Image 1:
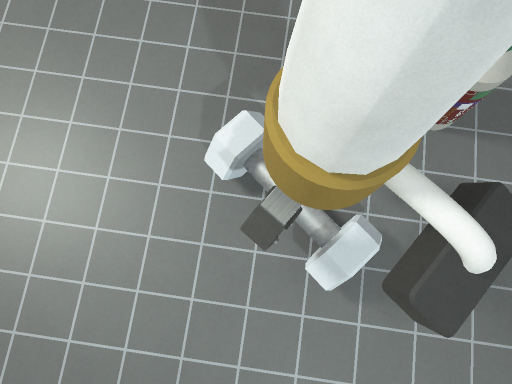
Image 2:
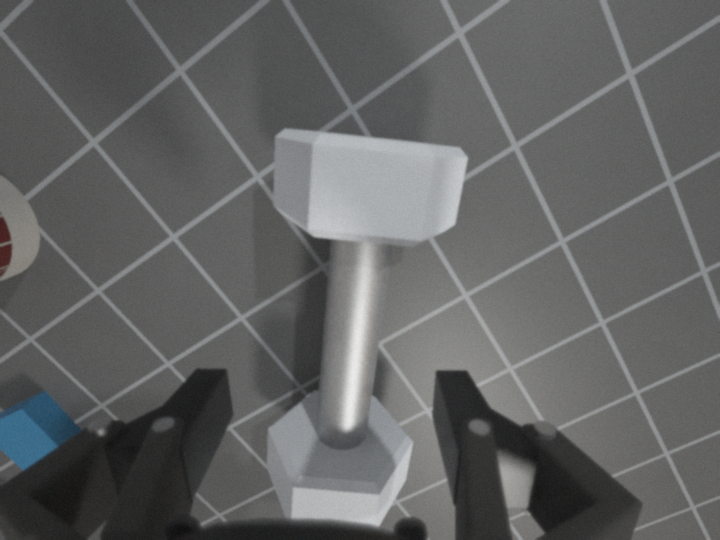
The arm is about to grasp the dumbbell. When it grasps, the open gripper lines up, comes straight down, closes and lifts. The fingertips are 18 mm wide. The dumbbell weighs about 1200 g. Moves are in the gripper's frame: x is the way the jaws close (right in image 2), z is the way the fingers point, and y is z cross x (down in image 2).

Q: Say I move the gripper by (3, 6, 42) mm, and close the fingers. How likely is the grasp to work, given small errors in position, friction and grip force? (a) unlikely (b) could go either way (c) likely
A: b

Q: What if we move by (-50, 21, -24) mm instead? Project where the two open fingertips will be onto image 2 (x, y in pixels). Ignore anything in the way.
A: (26, 513) and (258, 516)

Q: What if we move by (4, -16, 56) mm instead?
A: (278, 278) and (423, 278)
